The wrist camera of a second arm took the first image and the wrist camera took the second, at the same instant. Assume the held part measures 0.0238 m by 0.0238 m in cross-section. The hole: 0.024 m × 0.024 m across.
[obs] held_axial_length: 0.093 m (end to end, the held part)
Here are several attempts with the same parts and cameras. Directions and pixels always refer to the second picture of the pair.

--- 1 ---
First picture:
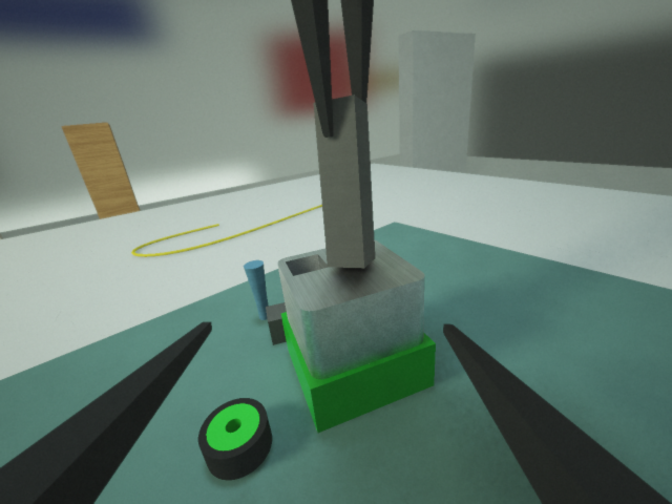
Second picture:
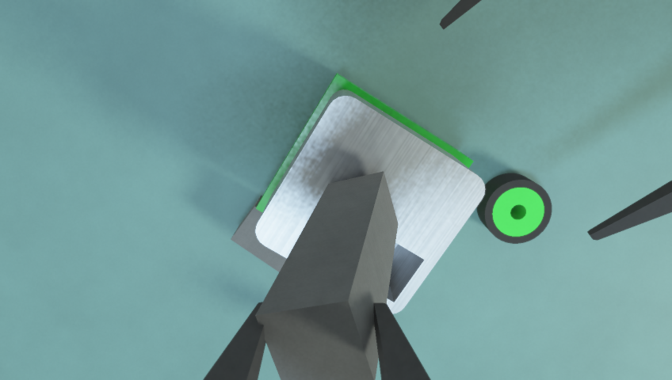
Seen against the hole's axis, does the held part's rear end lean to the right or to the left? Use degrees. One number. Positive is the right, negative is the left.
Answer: -11.3

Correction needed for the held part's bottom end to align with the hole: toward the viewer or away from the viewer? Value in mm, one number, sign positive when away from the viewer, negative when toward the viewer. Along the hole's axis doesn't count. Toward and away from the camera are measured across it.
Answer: 31.8

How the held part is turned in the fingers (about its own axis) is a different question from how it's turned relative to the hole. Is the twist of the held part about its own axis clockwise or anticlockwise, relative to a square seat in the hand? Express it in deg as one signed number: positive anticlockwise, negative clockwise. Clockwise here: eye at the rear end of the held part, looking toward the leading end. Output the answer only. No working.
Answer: 17.3

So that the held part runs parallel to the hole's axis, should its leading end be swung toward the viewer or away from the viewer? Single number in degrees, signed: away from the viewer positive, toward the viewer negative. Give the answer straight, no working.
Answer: 4.3

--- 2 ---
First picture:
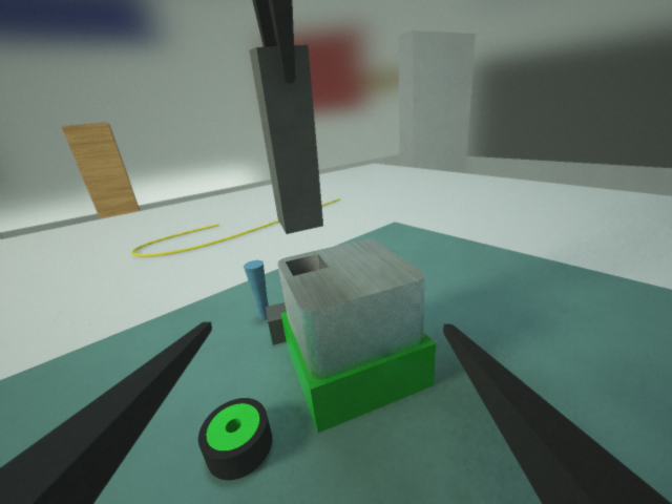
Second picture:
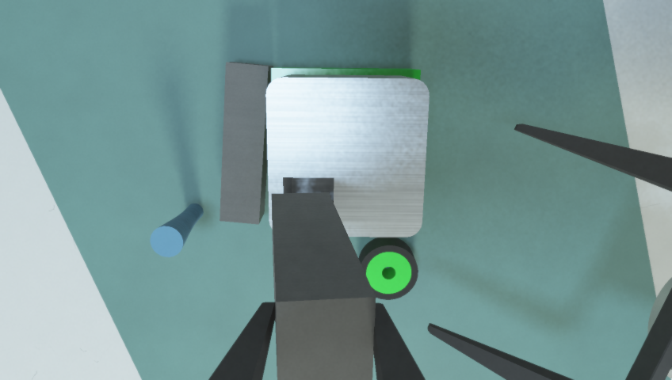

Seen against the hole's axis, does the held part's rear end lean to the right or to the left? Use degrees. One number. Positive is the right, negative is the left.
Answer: 7.8

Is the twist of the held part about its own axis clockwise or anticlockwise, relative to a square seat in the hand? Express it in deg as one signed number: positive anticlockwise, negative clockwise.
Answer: -0.3
